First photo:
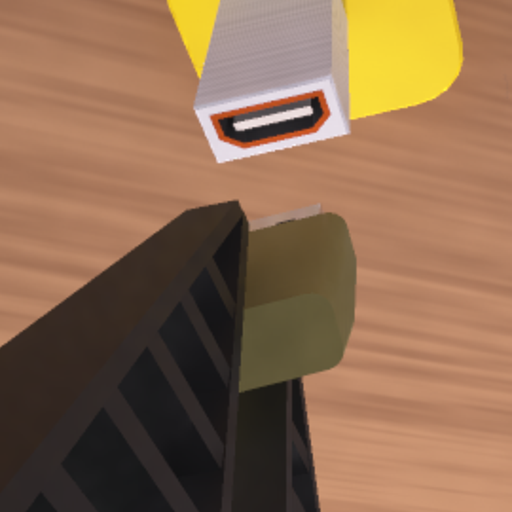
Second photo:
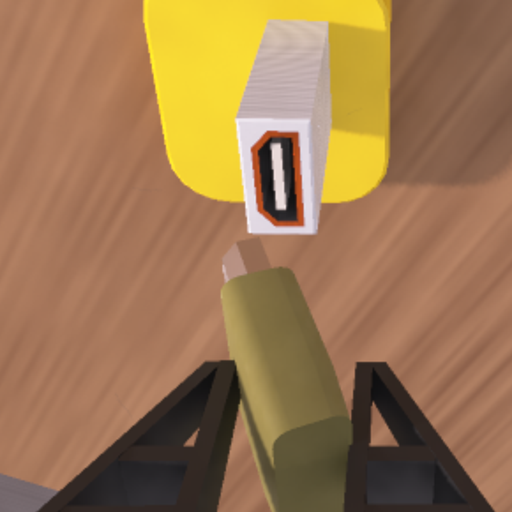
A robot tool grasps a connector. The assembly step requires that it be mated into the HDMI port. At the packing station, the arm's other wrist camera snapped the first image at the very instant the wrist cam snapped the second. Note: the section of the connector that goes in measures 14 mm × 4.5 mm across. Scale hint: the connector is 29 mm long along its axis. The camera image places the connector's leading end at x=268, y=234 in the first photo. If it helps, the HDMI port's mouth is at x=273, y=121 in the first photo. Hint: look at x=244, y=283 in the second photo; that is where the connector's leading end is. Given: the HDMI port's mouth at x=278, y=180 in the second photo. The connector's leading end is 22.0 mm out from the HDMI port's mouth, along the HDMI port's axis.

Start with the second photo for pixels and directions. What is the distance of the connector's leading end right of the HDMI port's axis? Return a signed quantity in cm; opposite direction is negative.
-0.1

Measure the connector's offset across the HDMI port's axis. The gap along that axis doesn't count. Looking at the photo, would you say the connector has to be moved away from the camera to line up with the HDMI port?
No

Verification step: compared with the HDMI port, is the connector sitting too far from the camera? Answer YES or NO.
YES

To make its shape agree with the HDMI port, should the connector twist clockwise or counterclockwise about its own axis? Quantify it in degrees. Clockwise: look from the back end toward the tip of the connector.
Counterclockwise, 0.1°

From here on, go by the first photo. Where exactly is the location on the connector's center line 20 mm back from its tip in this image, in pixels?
x=245, y=306

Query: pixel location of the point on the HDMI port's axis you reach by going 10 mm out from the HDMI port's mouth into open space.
x=268, y=165

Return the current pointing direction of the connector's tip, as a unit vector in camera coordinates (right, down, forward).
[-0.06, -0.20, 0.98]

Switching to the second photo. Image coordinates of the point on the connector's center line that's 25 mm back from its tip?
x=302, y=448

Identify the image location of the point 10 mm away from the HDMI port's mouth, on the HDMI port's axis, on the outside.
x=269, y=222

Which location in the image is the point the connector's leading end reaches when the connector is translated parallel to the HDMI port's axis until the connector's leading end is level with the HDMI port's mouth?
x=268, y=183

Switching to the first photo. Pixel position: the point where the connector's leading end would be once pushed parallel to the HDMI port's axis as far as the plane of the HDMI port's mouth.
x=279, y=129
